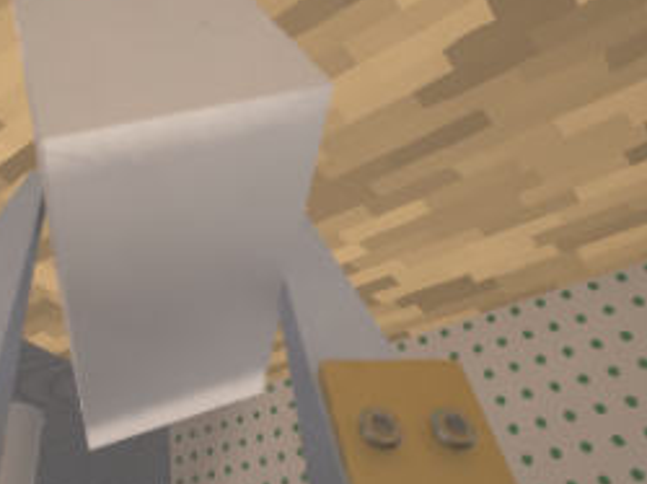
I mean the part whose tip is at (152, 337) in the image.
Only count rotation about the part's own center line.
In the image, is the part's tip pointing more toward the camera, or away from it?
away

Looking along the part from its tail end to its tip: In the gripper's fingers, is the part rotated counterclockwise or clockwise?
counterclockwise
